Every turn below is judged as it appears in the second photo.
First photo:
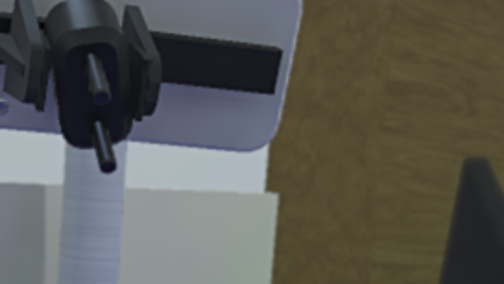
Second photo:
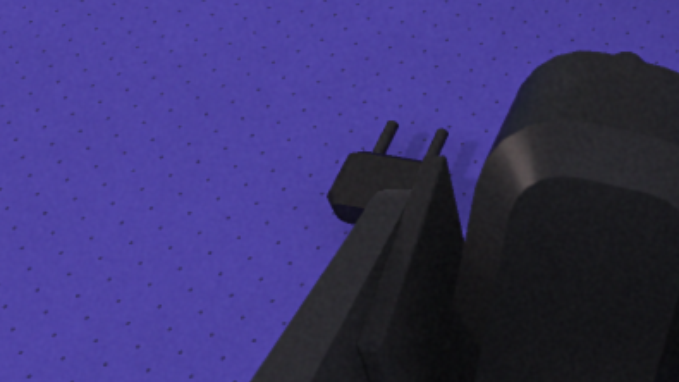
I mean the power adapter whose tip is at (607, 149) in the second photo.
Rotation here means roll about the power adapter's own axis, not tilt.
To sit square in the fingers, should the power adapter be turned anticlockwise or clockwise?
Anticlockwise
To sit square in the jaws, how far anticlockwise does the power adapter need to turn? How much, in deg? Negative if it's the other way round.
16
